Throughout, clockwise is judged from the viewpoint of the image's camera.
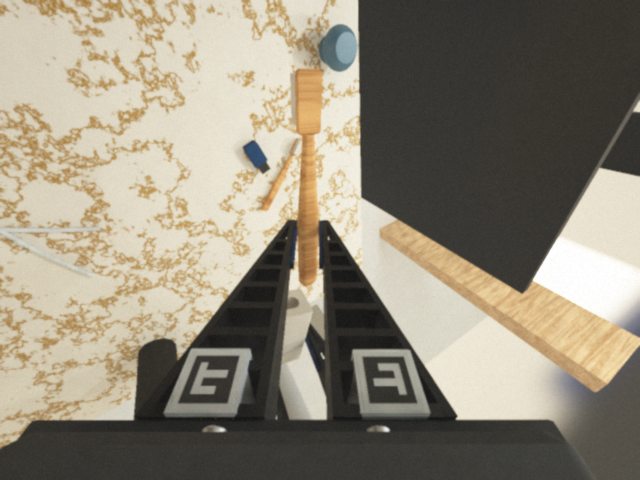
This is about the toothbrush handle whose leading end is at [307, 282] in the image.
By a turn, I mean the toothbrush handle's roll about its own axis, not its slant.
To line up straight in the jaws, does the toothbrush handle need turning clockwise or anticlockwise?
Clockwise

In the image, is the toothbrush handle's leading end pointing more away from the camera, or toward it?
Away
